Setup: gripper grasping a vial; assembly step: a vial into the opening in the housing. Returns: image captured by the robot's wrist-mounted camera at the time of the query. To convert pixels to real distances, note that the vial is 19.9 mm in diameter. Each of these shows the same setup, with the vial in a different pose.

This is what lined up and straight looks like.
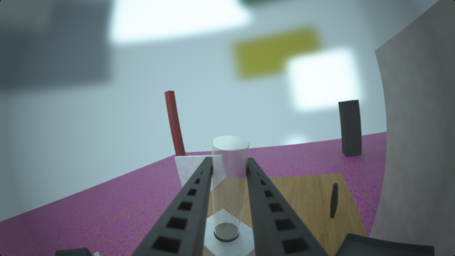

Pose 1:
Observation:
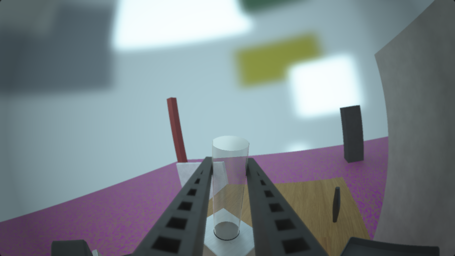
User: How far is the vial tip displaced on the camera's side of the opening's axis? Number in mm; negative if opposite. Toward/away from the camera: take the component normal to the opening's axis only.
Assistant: 0.0
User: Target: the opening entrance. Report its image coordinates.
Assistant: (226, 230)
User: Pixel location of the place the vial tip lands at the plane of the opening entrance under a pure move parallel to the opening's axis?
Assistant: (226, 230)
